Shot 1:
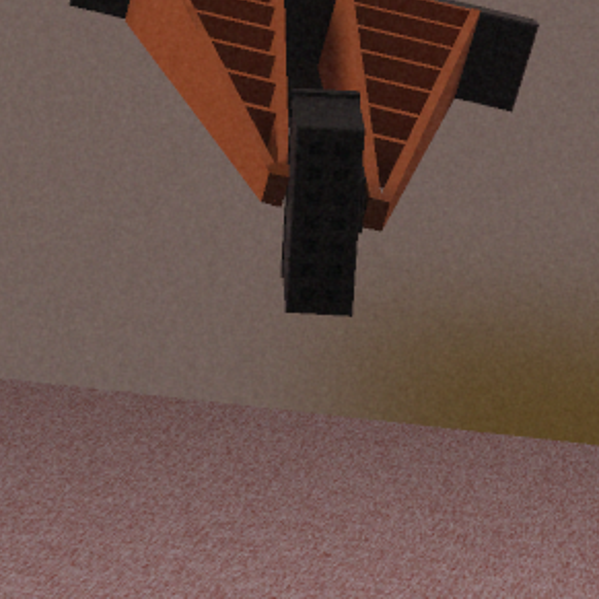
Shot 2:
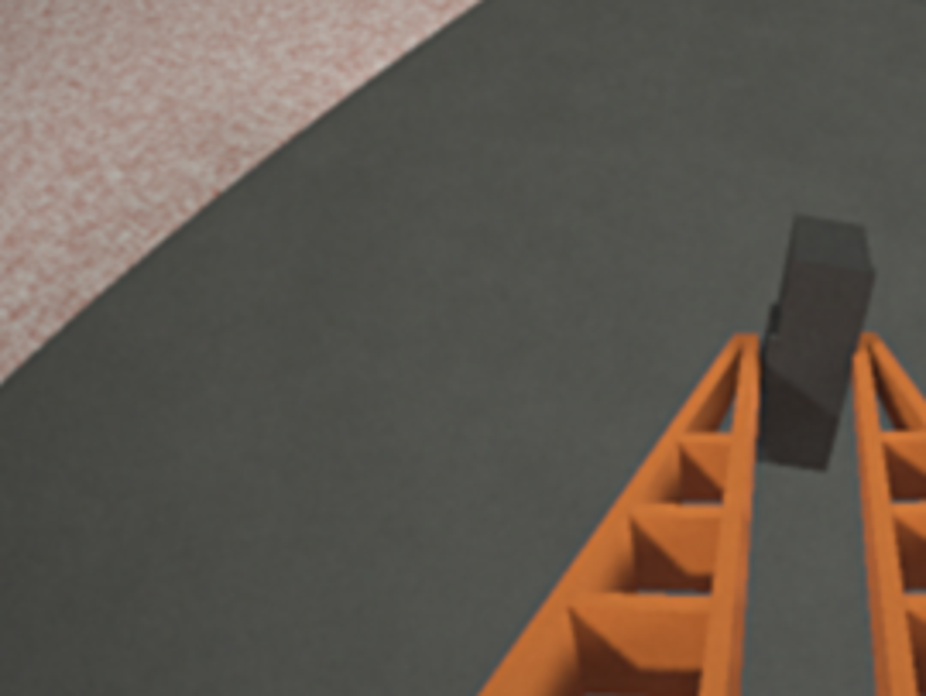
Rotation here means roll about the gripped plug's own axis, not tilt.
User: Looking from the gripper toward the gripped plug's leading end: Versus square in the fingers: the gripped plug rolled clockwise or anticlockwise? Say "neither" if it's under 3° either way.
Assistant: clockwise
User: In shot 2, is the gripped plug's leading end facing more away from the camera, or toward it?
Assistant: away
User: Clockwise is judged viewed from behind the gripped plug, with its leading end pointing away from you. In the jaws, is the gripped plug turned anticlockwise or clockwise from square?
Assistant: clockwise
